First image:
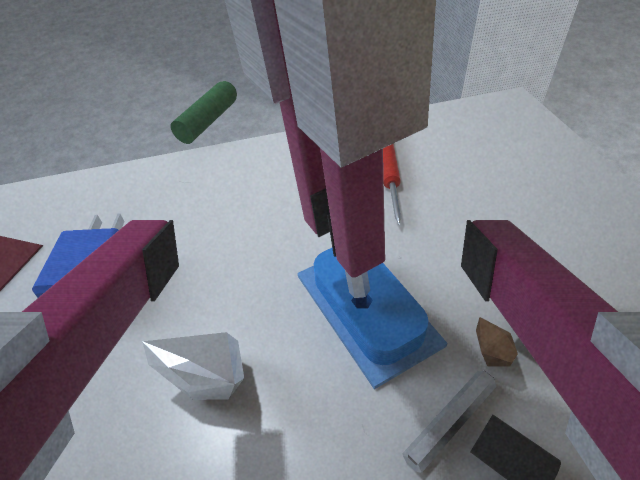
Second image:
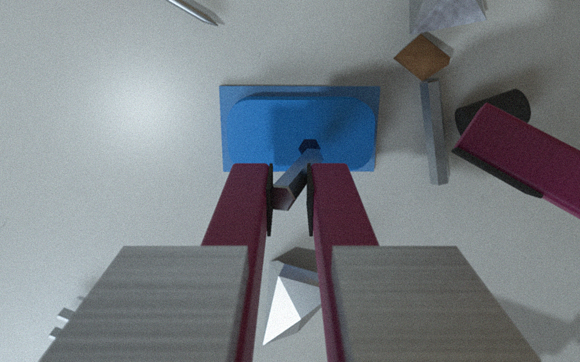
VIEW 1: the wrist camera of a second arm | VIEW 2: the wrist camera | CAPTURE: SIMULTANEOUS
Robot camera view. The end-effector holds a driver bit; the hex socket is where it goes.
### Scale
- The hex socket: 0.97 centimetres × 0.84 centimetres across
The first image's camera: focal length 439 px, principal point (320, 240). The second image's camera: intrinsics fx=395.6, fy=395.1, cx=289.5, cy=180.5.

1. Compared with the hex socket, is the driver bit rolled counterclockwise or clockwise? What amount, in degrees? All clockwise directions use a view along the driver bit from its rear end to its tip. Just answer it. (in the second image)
0°

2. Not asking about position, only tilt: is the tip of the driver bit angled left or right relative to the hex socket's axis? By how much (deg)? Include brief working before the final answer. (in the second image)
Tip at (313, 158)
30 mm back along its center line: (295, 180)
If it were straight, that would be at (320, 182)
The difference has a component of 25.6 px left
At about 3.03 px/mm, that's 25.6 / 3.03 = 8.4 mm
Its rear end leans asin(8.4 / 30) = 16° that way, so its tip points right
Final answer: 16° right

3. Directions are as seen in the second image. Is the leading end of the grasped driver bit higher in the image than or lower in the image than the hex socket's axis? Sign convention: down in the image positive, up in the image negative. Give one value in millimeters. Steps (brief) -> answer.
Tip at (313, 158), hex socket at (309, 148)
Gap along the axis ≈ 8.3 mm
Pushed straight in, it lands at (311, 152)
Its miss has a component of 3.9 px down in the image
Scale that way ≈ 2.32 px/mm
Offset = 3.9 / 2.32 = 1.7 mm
Final answer: +1.7

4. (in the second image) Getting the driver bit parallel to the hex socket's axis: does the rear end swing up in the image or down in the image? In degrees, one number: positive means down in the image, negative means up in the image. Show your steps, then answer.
Tip at (313, 158)
30 mm back along its center line: (295, 180)
If it were straight, that would be at (320, 182)
The difference has a component of 0.7 px up in the image
At about 2.88 px/mm, that's 0.7 / 2.88 = 0.2 mm
Its rear end leans asin(0.2 / 30) = 0° that way
Final answer: 0

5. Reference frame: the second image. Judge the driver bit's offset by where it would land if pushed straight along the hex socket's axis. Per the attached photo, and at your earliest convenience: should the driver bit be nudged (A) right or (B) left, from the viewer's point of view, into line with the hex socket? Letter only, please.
B
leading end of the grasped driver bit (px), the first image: (359, 292)
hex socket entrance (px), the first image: (362, 300)
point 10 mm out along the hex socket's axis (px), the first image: (362, 287)
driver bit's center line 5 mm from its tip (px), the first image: (358, 283)
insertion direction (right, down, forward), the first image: [0.06, 0.67, 0.74]
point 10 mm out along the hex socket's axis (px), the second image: (311, 155)
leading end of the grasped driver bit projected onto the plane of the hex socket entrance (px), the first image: (359, 303)

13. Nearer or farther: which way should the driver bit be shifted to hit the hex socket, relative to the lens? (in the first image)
Farther
